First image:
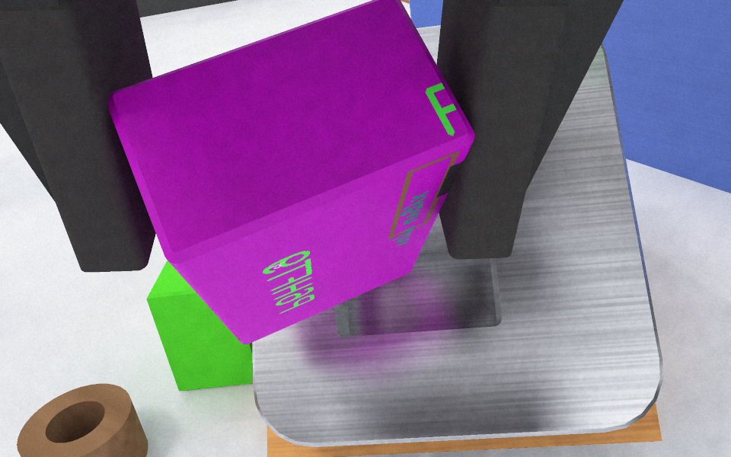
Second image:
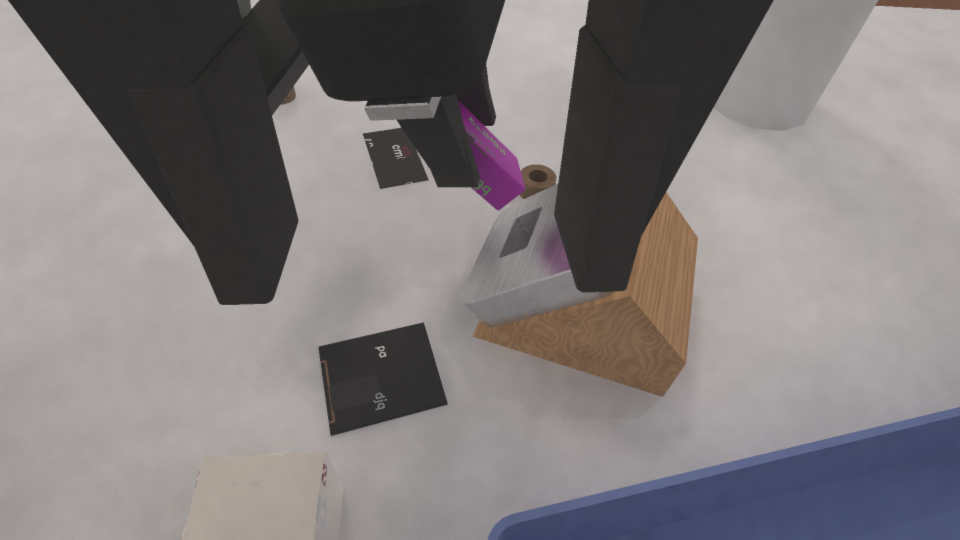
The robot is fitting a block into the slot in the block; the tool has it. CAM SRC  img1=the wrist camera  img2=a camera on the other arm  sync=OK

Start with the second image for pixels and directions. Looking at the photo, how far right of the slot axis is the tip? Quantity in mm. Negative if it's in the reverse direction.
10
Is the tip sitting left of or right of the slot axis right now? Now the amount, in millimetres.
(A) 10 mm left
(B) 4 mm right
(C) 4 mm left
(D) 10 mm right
D
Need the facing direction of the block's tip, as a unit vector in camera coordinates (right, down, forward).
[0.67, 0.50, 0.54]
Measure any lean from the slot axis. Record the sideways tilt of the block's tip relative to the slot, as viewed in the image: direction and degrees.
Right, 6°
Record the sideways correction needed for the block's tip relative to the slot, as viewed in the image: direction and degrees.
Left, 6°
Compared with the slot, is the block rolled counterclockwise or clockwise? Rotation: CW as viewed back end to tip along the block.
Counterclockwise
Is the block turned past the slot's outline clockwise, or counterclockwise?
counterclockwise
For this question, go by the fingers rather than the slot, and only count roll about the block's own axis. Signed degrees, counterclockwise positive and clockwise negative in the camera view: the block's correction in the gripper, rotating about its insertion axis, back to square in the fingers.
-22°
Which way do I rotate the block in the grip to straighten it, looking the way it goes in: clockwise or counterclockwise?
clockwise
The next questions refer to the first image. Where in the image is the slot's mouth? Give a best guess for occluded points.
(414, 281)
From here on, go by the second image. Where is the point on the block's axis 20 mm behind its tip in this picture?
(479, 158)
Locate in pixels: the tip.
(508, 184)
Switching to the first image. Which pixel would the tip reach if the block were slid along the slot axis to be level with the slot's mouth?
(330, 282)
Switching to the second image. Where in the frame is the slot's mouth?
(520, 232)
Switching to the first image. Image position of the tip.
(308, 259)
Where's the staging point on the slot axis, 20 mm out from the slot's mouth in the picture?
(405, 254)
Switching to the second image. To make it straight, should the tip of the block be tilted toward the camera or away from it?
The tip should be tilted 10° toward the camera.
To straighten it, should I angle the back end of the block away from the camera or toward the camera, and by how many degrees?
Away from the camera, 10 degrees
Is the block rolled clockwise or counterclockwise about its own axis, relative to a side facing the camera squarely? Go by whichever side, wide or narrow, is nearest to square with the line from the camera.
Clockwise
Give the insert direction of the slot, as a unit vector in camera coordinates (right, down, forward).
[0.64, 0.65, 0.41]
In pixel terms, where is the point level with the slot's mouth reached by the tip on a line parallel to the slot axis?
(531, 210)
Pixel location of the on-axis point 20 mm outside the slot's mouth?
(494, 202)
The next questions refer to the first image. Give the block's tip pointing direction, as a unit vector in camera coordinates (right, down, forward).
[-0.05, 0.31, 0.95]
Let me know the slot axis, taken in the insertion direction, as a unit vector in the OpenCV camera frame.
[0.14, 0.28, 0.95]
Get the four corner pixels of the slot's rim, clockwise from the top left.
(332, 241), (491, 227), (503, 325), (336, 337)
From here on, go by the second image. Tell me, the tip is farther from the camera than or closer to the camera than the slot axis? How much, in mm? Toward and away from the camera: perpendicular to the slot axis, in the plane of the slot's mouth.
Farther, 11 mm
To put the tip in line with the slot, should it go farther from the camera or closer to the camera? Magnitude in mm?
Closer, 11 mm
